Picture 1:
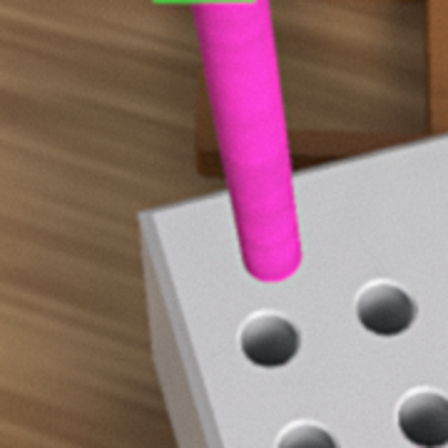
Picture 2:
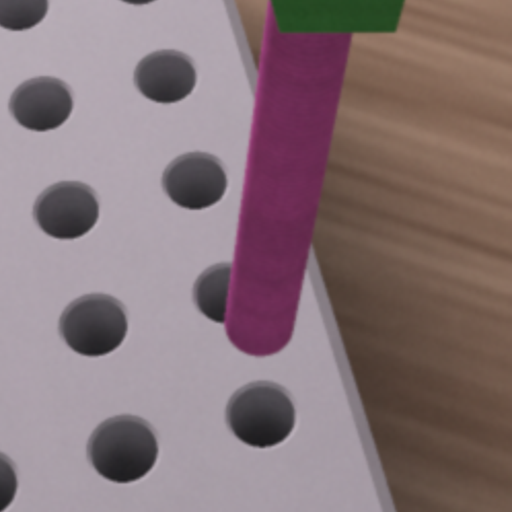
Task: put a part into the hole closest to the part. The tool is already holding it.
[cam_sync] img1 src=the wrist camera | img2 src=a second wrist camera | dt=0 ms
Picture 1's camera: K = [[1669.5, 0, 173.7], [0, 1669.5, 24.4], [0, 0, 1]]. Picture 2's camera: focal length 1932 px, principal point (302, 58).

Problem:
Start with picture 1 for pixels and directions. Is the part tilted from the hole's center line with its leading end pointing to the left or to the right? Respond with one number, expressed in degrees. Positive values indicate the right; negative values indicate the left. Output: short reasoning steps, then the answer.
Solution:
Leading end at (271, 255)
30 mm back along its center line: (242, 81)
If it were straight, that would be at (276, 75)
The difference has a component of 33.2 px to the left
At about 12.45 px/mm, that's 33.2 / 12.45 = 2.7 mm
Its top leans asin(2.7 / 30) = 5° that way, so its leading end points to the right
So: 5
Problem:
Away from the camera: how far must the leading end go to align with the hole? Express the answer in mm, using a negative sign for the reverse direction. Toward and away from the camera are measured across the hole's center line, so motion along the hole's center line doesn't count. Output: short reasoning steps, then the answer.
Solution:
Picture 1: leading end at (271, 255), hole at (269, 338)
Picture 2: leading end at (259, 325), hole at (262, 414)
Let g be the gap along the axis, d the offset away from picture 1's camera, and s the offset to the right in picture 1
s ≈ 0.1 mm
In picture 1 it looks 7.8 mm out along the axis: 0.43 g + 0.9 d = 7.8
In picture 2 it looks 7.3 mm out along the axis: 0.41 g - 0.91 d + 0.08 s = 7.3
Solving: g = 18.0 mm, d = 0.1 mm
So: -0.1
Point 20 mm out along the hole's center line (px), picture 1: (271, 244)
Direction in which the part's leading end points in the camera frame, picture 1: [0.12, 0.58, 0.81]
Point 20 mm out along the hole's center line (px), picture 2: (259, 311)
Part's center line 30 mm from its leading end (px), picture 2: (292, 123)
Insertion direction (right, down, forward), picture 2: [-0.01, 0.57, 0.82]
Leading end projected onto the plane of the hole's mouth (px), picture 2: (261, 415)
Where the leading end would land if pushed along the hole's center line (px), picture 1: (269, 338)
